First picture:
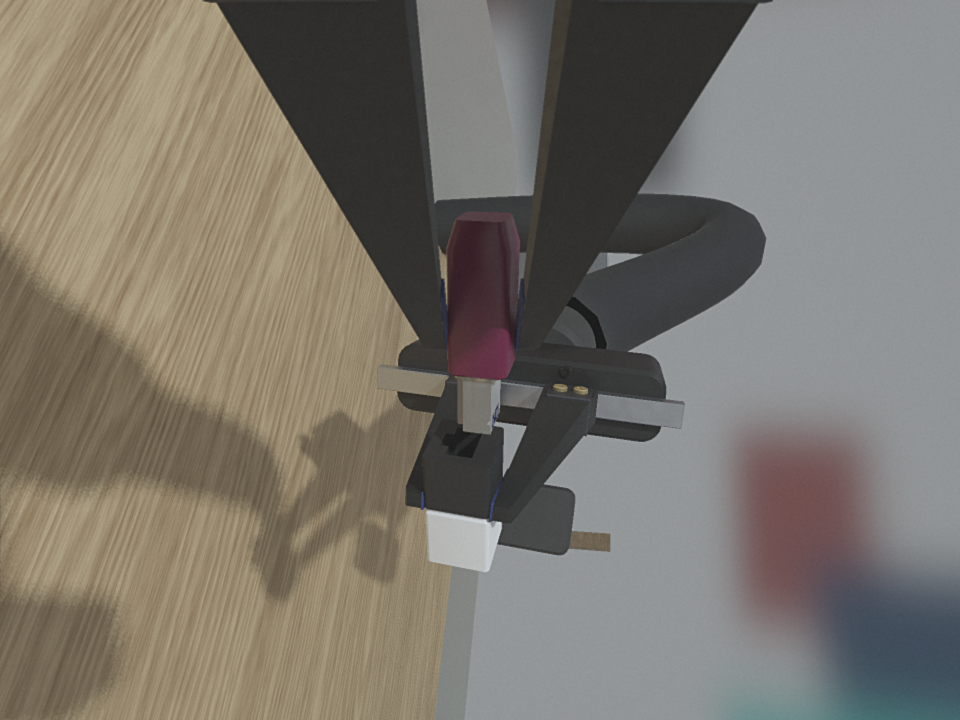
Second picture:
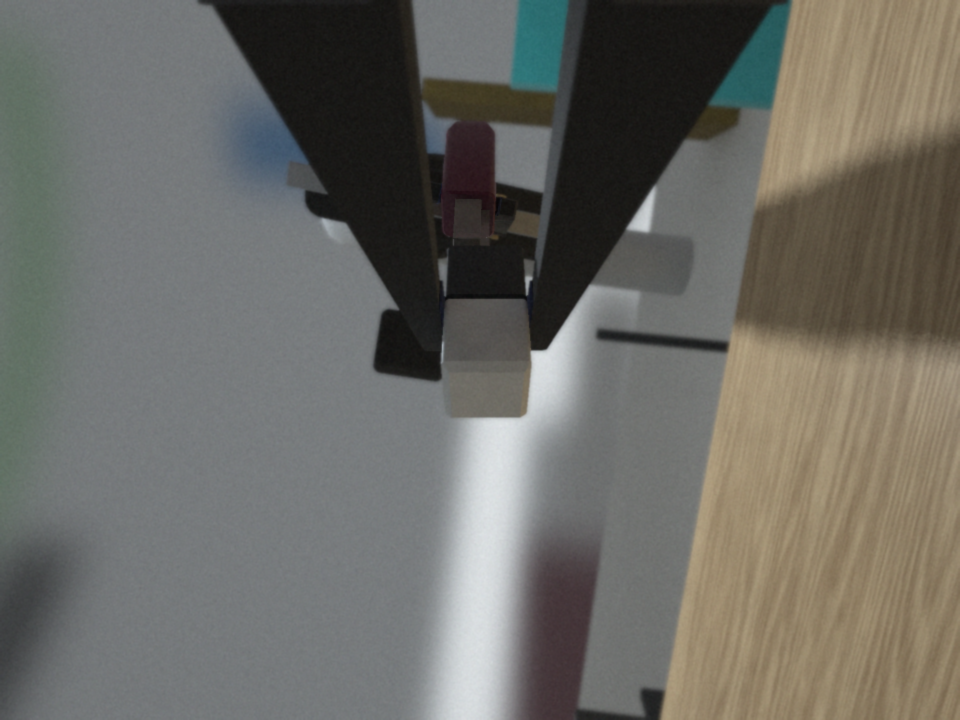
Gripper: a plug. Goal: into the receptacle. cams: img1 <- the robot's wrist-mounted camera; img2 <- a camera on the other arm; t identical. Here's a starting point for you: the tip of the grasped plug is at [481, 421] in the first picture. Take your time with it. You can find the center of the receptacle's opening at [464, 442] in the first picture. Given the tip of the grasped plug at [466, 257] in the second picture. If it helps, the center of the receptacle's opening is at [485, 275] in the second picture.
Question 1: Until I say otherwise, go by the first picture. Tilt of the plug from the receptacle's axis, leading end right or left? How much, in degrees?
0 deg

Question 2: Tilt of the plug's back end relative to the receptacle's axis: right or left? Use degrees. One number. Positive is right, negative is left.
0

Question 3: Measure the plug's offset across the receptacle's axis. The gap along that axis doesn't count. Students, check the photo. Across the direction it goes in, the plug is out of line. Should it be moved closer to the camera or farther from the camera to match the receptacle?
Farther

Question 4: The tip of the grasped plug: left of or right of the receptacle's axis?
Right

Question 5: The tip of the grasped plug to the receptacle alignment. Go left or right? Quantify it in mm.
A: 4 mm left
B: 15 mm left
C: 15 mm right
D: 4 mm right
A

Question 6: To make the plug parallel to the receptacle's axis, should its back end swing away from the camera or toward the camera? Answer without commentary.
Toward

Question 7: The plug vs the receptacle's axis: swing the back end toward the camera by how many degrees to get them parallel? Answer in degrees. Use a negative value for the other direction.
5
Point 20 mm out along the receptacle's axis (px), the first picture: [463, 373]
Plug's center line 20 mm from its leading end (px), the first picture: [483, 346]
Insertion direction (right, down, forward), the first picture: [0.00, 0.88, 0.47]
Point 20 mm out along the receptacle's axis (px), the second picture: [484, 224]
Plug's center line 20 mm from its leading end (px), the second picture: [468, 203]
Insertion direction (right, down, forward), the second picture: [0.00, 0.76, -0.65]
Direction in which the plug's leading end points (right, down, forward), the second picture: [-0.01, 0.81, -0.59]
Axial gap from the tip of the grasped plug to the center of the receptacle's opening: 7 mm
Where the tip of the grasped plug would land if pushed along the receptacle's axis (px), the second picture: [466, 275]
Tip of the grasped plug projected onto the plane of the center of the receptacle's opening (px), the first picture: [481, 444]
